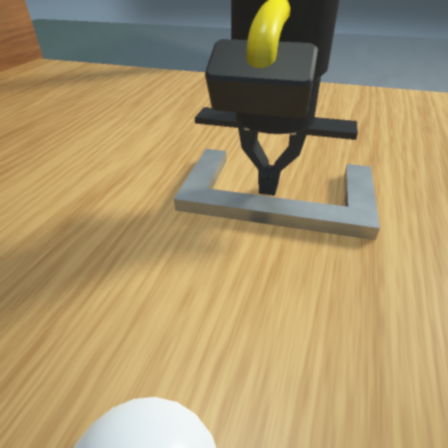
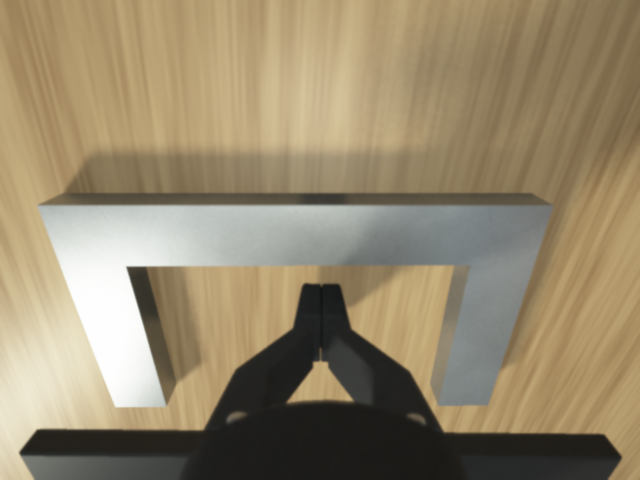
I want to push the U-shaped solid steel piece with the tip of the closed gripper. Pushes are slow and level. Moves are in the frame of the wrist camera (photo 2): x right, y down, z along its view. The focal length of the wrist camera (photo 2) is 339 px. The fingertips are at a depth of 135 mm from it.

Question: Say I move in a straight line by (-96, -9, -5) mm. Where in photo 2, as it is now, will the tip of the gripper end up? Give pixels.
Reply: (71, 285)

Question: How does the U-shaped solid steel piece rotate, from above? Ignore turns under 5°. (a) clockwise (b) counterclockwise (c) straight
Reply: c

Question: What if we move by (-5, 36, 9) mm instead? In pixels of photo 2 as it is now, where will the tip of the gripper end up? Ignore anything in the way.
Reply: (310, 386)

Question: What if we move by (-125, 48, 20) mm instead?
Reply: (47, 402)
